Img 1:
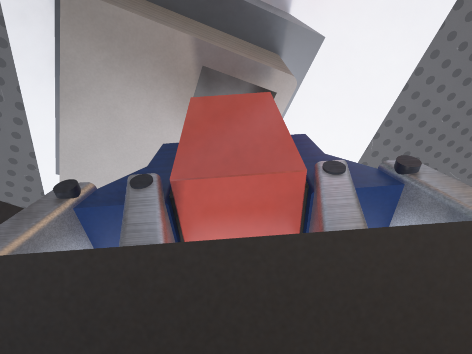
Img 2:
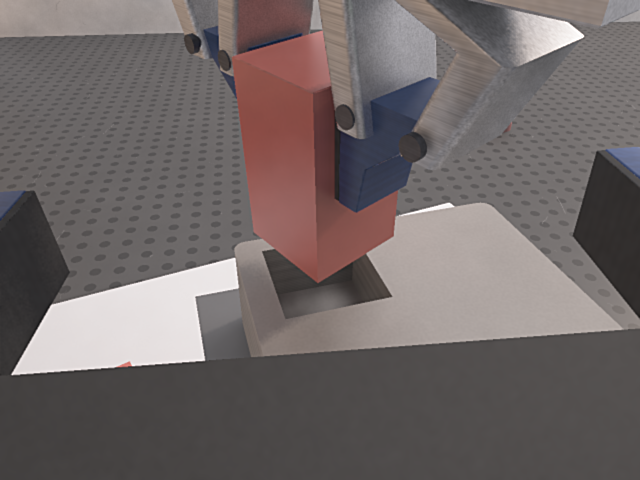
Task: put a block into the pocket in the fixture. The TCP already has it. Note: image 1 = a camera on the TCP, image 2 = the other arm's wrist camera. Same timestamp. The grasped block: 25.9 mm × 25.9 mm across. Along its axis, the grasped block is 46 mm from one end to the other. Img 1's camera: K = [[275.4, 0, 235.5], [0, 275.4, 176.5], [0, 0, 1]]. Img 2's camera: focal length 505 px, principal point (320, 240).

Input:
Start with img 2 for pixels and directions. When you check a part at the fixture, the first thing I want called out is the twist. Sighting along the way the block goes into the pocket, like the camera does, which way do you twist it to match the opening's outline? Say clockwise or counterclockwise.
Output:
clockwise
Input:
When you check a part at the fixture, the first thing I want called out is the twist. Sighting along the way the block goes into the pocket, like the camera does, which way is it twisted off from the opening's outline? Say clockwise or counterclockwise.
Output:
counterclockwise
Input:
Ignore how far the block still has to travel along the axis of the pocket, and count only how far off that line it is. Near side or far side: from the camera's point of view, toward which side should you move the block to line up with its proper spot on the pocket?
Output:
Near side
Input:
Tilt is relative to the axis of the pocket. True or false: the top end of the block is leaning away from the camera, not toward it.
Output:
False
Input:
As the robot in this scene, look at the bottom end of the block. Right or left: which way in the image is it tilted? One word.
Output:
right
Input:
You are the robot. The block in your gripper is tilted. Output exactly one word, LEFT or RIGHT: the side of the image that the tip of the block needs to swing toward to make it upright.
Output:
LEFT
